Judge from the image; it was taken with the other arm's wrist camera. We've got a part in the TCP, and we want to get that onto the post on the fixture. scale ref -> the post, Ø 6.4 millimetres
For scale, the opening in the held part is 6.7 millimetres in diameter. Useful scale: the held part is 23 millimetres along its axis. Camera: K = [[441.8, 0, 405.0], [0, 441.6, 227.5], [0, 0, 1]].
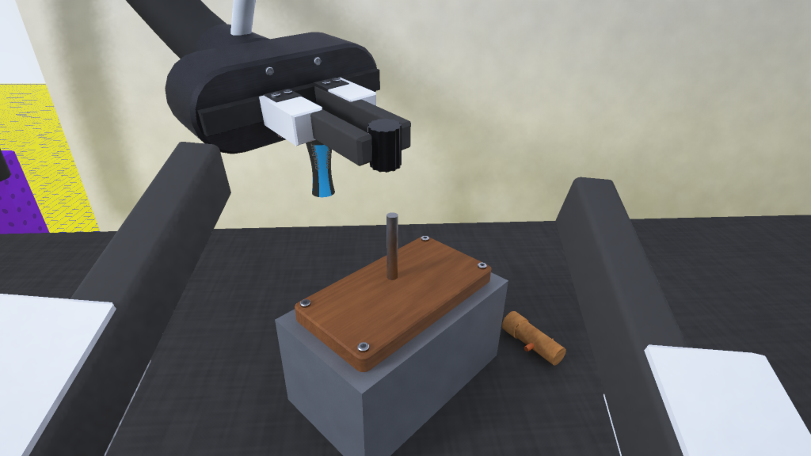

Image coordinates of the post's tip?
(392, 215)
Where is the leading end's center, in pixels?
(385, 164)
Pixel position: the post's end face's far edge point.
(392, 212)
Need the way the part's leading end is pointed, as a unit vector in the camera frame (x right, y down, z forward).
[0.00, 0.81, 0.59]
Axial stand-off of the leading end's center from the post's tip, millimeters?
23.5 mm
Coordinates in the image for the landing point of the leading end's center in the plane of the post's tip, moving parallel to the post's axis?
(385, 203)
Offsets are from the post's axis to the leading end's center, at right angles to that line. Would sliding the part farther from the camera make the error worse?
Yes
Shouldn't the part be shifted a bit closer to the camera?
Yes
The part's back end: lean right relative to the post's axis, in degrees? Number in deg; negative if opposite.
-0.9
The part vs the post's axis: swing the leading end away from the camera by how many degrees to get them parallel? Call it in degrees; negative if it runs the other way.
-6.8
